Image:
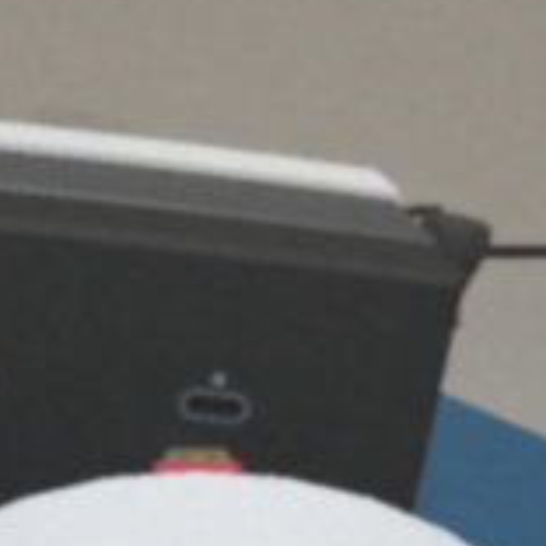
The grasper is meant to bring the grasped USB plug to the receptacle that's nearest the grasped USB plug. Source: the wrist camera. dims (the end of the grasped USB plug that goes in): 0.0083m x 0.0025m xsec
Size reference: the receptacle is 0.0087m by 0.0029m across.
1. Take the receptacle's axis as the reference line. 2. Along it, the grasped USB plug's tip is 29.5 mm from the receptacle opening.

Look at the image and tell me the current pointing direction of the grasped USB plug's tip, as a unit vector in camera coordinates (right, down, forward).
[0.00, -0.32, 0.95]
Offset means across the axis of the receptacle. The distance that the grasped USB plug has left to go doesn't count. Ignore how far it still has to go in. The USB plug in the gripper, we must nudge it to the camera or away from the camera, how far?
Away from the camera, 6 mm.
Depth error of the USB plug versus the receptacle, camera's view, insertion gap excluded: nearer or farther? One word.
nearer
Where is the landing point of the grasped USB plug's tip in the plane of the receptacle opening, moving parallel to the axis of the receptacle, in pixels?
(186,375)
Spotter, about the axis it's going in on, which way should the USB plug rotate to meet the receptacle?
Clockwise
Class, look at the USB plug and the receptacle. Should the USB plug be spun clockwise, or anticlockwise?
clockwise
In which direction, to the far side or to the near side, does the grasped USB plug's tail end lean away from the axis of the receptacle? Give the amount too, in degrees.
Can't tell exactly from this view: somewhere between 14° to the near side and 16° to the far side. A closer look or another angle would help.
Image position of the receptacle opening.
(214,406)
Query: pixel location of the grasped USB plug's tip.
(197,457)
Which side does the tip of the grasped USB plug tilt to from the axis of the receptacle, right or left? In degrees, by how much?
Hard to tell from this view: somewhere between 19° left and 9° right. A closer look or another angle would help.
